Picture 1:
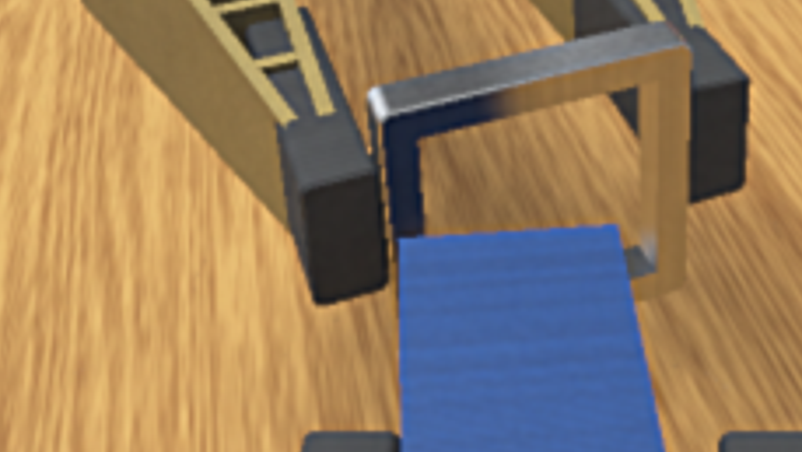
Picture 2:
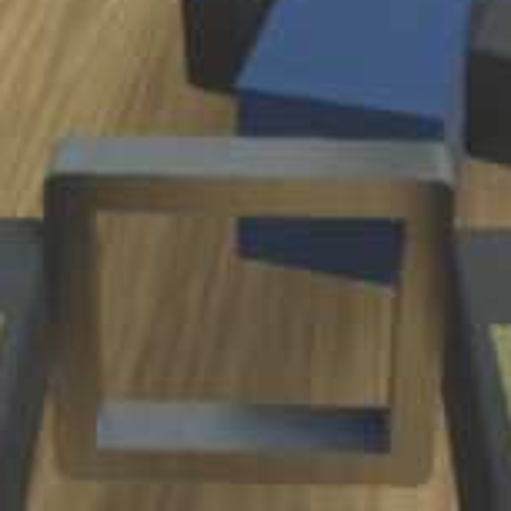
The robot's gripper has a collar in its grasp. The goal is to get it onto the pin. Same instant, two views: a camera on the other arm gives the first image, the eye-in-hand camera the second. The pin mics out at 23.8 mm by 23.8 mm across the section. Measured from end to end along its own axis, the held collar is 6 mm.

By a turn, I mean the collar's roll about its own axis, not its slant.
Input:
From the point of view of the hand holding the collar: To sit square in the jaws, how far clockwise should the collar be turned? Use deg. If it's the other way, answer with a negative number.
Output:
0
